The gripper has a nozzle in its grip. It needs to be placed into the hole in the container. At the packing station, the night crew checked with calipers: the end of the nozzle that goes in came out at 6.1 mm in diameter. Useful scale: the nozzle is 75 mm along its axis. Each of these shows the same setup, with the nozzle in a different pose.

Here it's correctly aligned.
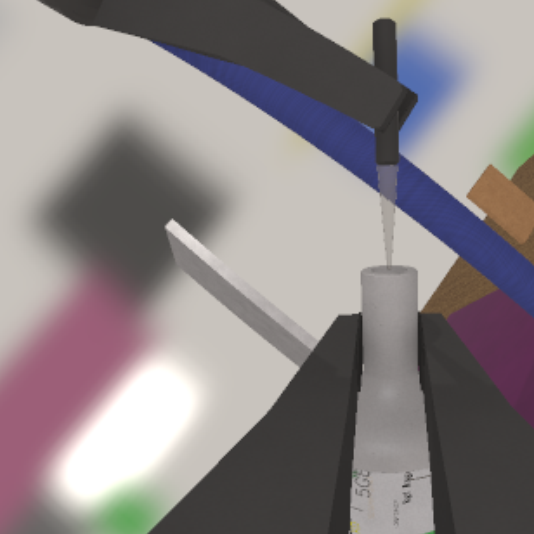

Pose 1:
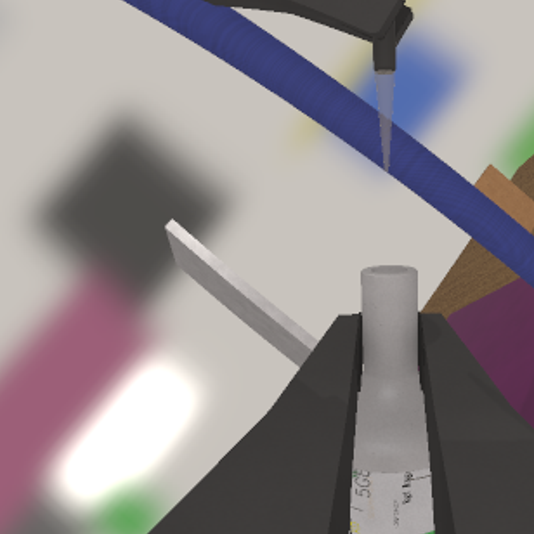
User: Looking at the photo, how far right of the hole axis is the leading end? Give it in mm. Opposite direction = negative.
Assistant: 0

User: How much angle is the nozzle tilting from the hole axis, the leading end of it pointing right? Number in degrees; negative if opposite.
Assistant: 0

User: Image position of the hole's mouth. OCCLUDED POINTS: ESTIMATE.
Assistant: (389, 269)

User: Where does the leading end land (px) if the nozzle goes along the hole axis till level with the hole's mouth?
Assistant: (388, 267)

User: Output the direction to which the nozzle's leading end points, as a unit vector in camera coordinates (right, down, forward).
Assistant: [0.02, 0.98, 0.20]

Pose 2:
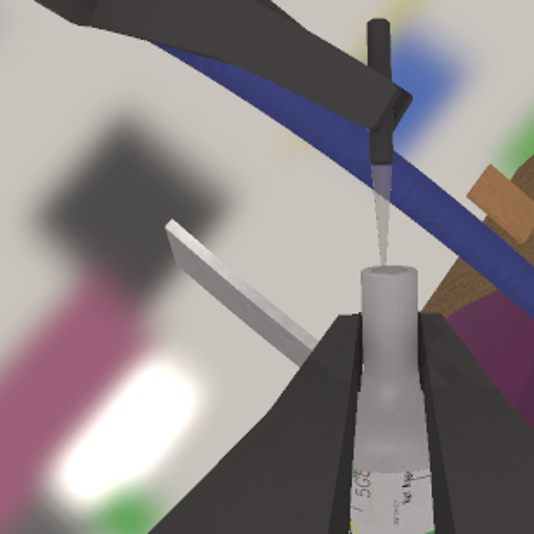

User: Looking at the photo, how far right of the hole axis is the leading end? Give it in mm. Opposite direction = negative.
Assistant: -2

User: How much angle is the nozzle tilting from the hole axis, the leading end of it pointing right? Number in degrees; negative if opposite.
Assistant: 0

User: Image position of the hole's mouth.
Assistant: (389, 269)

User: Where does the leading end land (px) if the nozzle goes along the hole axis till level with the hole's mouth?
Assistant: (383, 270)

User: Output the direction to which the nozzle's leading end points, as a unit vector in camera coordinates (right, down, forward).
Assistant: [0.02, 0.98, 0.20]

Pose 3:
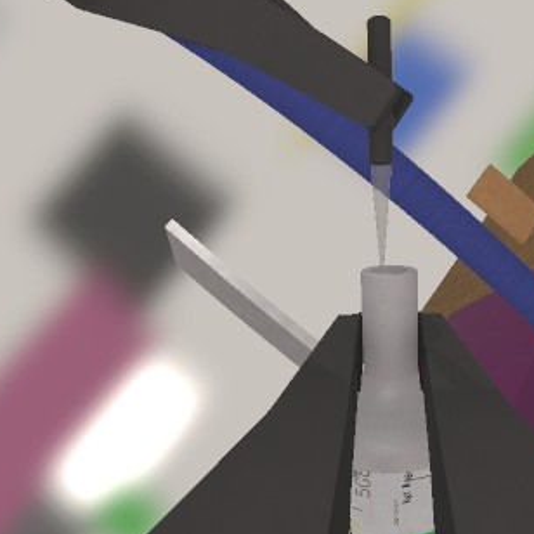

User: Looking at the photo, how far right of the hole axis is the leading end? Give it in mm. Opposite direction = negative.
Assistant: -2

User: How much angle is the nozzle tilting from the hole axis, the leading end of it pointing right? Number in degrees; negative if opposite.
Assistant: 0

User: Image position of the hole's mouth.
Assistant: (389, 269)

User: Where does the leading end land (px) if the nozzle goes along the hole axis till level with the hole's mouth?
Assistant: (382, 267)

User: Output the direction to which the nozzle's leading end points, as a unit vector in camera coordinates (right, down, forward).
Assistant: [0.01, 0.96, 0.29]

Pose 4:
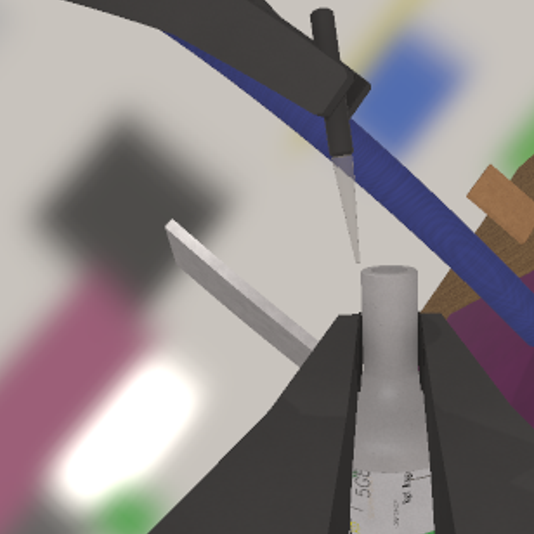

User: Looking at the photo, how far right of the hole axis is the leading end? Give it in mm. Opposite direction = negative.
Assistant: -9

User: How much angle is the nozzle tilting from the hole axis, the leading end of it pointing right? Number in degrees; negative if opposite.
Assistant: 7

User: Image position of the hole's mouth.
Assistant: (389, 269)

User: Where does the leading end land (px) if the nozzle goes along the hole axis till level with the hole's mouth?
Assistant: (358, 273)

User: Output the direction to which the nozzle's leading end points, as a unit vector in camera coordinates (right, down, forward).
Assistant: [0.14, 0.97, 0.19]

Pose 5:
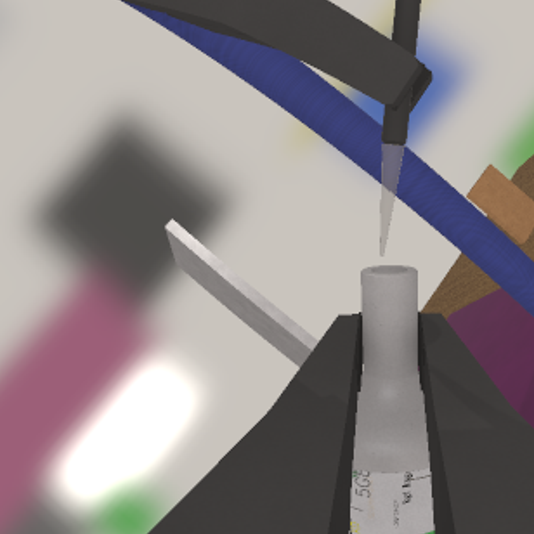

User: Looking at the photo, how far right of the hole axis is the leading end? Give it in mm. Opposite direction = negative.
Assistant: -2

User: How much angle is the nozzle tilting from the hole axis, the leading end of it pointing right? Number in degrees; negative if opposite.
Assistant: -7

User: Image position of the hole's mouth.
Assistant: (389, 269)

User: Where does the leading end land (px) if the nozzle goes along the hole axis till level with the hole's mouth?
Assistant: (382, 275)

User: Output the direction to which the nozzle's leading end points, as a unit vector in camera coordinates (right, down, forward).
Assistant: [-0.10, 0.96, 0.25]

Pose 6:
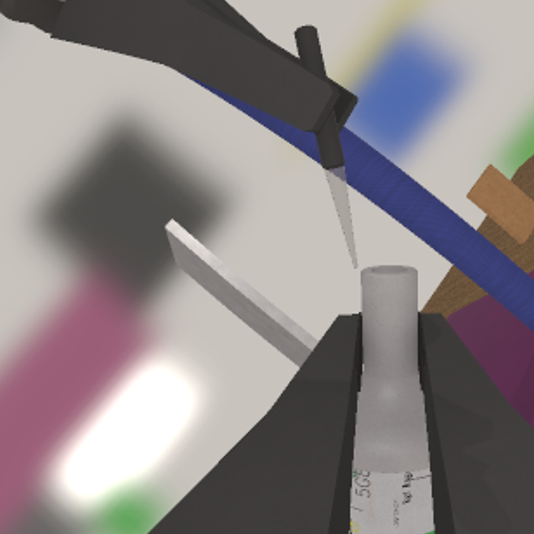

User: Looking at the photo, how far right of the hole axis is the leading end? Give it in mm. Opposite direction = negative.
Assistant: -10

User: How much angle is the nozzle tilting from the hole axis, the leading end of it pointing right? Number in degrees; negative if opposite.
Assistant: 11

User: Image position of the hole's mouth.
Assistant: (389, 269)

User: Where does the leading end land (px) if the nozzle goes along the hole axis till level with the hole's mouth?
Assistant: (356, 268)

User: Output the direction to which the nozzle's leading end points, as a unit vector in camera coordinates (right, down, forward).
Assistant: [0.20, 0.95, 0.24]

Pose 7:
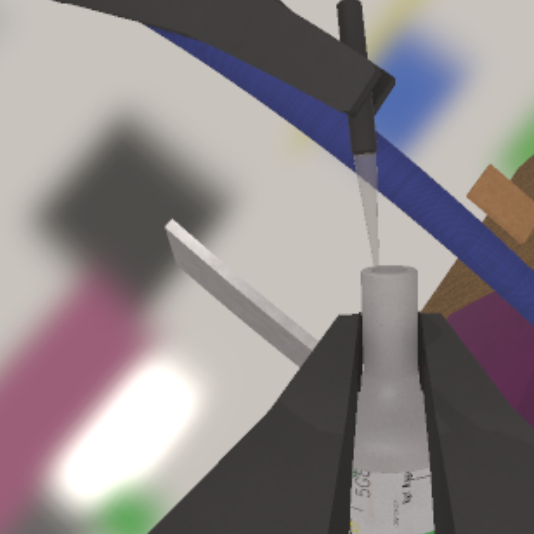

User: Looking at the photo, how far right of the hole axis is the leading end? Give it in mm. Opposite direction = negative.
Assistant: -3

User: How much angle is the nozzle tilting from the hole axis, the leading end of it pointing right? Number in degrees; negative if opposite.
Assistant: 5

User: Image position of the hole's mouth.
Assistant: (389, 269)

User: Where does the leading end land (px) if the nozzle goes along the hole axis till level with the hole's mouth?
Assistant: (377, 279)

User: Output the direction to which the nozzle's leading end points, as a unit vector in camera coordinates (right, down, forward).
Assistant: [0.10, 0.98, 0.17]
